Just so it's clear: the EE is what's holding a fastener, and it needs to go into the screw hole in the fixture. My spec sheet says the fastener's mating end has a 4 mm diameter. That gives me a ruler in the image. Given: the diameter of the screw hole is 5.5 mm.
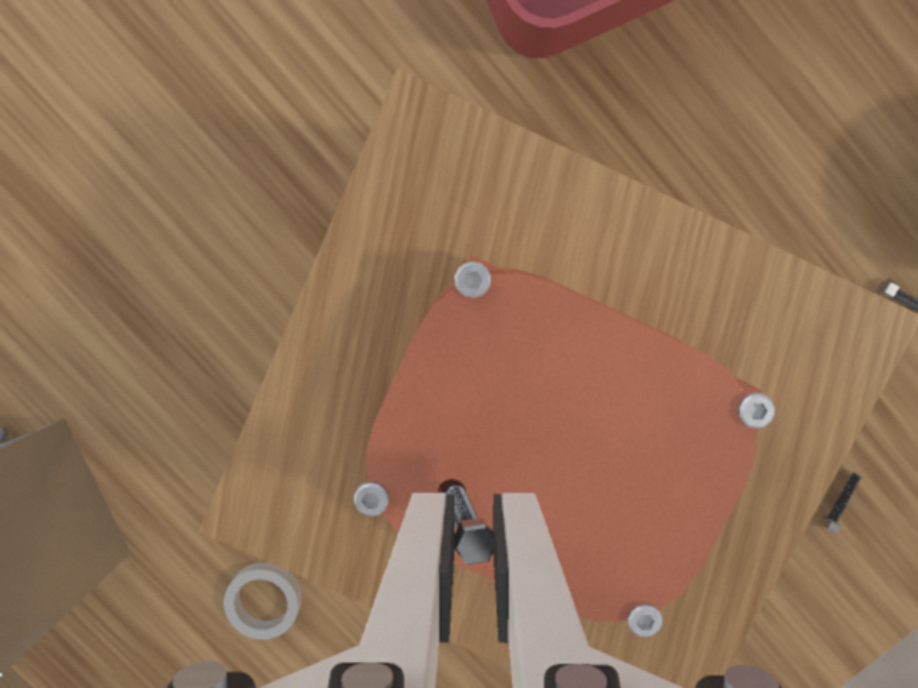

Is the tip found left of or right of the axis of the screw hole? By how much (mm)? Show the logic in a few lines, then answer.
Tip at x=456, y=495, screw hole at x=451, y=492
Gap along the axis ≈ 1.5 mm
Pushed straight in, it lands at x=456, y=492
Its miss has a component of 4.5 px right
Scale that way ≈ 5.31 px/mm
Offset = 4.5 / 5.31 = 0.8 mm
=> right, 0.8 mm
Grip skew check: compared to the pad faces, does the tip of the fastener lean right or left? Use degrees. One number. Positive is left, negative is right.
10
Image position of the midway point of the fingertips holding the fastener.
x=473, y=522
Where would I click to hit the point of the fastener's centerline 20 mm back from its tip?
x=474, y=539
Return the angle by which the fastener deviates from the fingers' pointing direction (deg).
10 deg
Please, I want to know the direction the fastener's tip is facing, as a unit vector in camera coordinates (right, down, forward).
[-0.15, -0.13, 0.98]
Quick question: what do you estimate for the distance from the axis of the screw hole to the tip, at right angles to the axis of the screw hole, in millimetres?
0.8 mm
